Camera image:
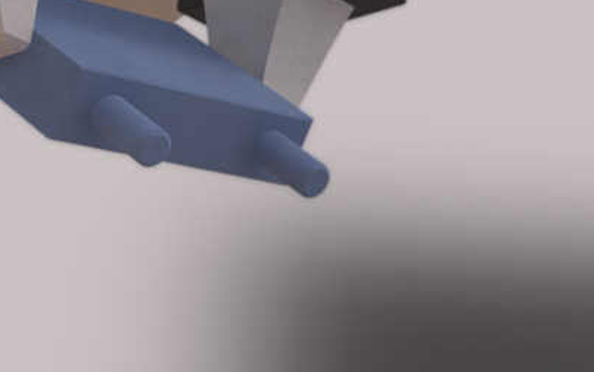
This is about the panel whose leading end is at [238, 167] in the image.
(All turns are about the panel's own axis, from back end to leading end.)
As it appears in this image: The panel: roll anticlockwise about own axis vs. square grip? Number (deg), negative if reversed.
10
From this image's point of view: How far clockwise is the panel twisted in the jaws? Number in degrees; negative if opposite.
-10
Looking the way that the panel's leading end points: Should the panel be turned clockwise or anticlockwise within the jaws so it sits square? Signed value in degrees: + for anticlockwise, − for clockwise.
10
